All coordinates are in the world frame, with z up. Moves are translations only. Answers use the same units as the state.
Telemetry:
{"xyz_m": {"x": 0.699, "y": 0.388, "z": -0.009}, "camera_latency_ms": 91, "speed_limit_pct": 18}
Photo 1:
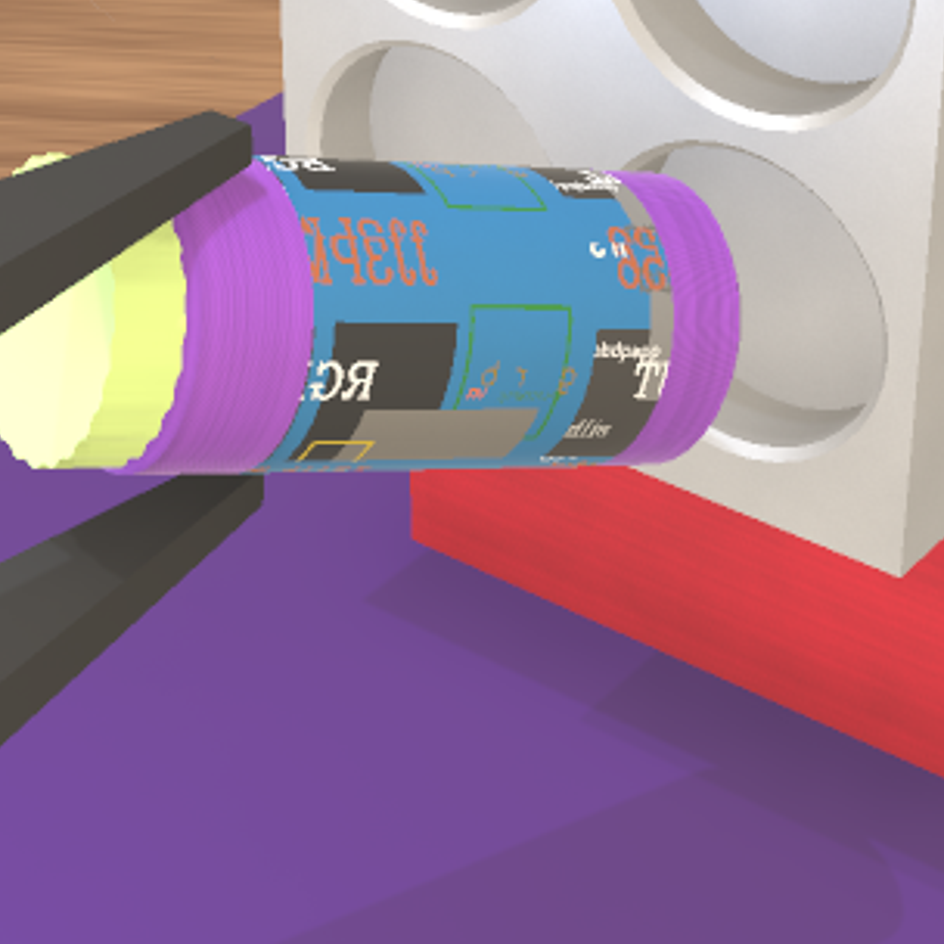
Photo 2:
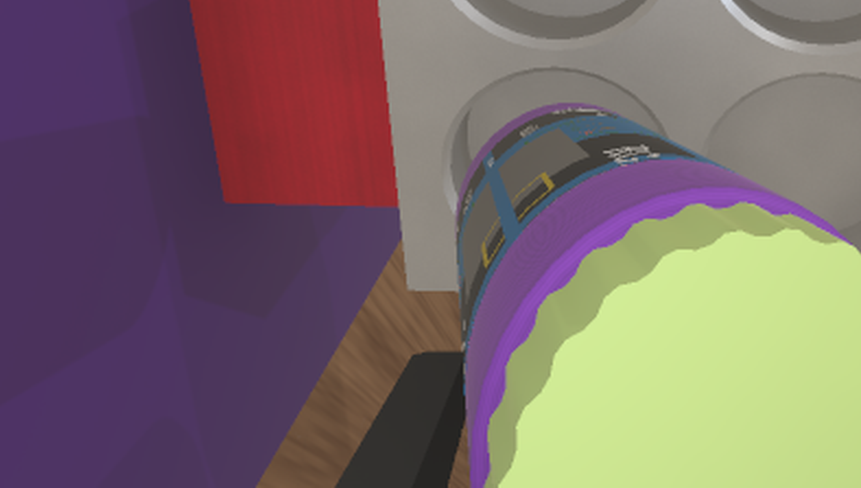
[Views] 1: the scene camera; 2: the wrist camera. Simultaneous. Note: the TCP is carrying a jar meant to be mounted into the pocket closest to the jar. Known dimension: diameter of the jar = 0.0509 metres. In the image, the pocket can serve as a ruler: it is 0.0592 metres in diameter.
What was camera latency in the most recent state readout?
91 ms
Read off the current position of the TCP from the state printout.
{"x": 0.699, "y": 0.388, "z": -0.009}
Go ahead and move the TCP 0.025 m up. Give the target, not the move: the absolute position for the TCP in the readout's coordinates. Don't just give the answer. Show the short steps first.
Now at {"x": 0.699, "y": 0.388, "z": -0.009}
Move by {"x": 0.000, "y": 0.000, "z": 0.025}
x: 0.699 + 0.000 = 0.699
y: 0.388 + 0.000 = 0.388
z: -0.009 + 0.025 = 0.016
=> {"x": 0.699, "y": 0.388, "z": 0.016}
